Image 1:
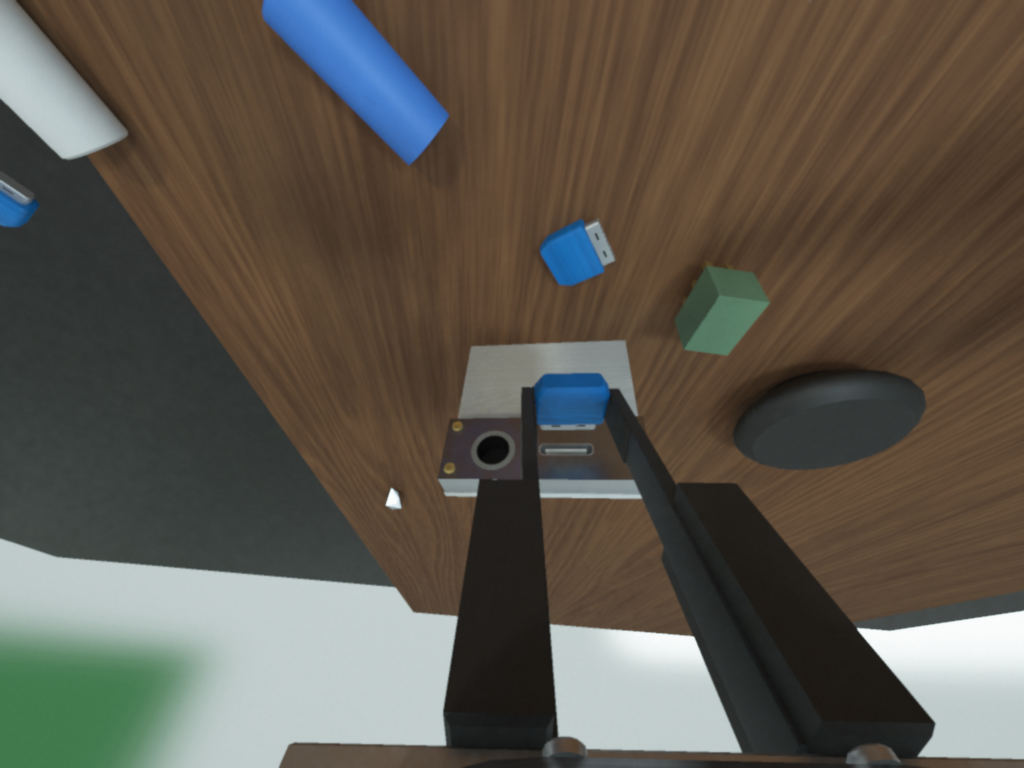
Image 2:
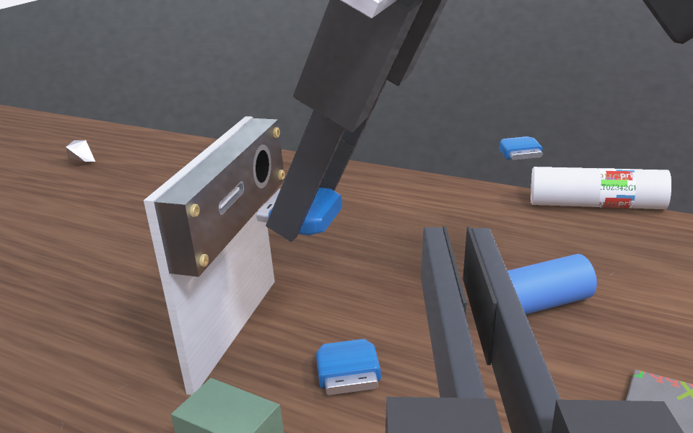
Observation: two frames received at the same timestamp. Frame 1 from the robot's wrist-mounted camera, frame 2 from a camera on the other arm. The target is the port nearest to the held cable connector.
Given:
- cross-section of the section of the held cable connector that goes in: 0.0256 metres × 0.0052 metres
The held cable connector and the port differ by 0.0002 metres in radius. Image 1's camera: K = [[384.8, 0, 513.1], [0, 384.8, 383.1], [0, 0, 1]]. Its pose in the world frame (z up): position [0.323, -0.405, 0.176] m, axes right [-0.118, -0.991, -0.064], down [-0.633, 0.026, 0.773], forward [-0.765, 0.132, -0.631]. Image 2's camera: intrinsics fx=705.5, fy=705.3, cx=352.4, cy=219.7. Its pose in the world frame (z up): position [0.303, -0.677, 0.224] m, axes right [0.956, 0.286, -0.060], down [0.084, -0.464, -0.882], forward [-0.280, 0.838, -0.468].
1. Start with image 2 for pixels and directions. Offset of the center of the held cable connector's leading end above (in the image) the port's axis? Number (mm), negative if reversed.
-1.8

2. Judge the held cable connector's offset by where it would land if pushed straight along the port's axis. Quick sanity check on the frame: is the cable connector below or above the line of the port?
Below

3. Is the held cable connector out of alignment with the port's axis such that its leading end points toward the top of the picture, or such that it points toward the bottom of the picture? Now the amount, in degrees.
up, 2.8°

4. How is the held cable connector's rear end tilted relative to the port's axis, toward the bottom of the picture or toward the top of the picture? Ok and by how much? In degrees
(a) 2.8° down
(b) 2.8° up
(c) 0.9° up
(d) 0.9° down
a

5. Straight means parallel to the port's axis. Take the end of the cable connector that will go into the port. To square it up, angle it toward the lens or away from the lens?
Toward the lens

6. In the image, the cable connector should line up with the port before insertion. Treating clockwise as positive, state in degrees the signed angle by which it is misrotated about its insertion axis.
-2.7°
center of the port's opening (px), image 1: x=565, y=449
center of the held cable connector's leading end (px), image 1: x=567, y=425
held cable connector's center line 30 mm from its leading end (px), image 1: x=572, y=383
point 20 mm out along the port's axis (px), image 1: x=565, y=427
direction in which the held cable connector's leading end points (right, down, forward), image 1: [0.04, 0.65, 0.76]
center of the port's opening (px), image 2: x=231, y=197
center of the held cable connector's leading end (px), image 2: x=269, y=204
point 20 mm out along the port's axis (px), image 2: x=270, y=200
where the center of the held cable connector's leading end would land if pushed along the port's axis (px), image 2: x=231, y=201
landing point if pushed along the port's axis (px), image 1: x=567, y=446

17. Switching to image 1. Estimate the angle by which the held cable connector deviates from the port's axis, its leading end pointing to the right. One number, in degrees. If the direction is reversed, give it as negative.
-4.2

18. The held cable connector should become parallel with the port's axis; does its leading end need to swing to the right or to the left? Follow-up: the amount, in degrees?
right, 4.2°
